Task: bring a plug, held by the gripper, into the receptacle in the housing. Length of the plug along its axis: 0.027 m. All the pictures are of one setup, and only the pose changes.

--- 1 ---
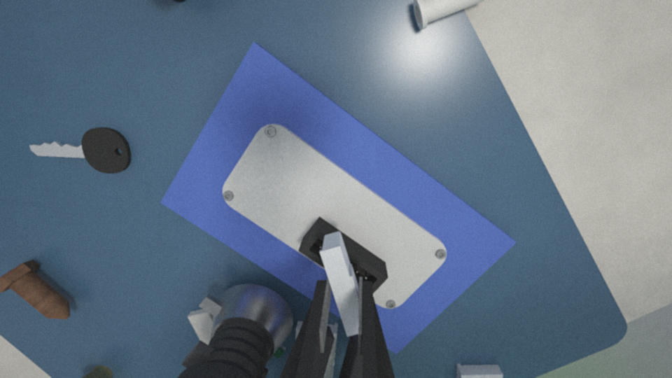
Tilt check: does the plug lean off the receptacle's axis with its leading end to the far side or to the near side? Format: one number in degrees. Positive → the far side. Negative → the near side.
+10
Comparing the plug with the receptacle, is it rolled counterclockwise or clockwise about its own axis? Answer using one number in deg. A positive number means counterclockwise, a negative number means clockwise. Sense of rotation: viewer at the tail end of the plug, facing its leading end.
-36
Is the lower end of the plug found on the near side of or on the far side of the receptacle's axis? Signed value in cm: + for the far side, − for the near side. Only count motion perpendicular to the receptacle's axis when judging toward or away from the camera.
0.00
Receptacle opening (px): (343, 264)
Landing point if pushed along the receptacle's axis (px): (343, 264)
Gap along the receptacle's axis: 0.35 cm

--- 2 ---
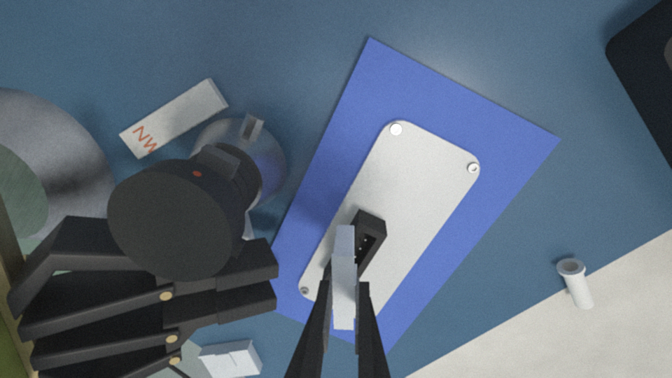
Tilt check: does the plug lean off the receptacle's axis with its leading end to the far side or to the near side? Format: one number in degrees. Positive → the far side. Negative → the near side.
0
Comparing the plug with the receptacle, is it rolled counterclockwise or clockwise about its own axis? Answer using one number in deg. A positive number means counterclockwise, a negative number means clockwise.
+27
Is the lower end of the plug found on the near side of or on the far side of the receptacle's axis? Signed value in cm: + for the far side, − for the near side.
-0.67
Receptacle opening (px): (352, 262)
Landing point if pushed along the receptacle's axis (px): (346, 251)
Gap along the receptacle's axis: 0.54 cm
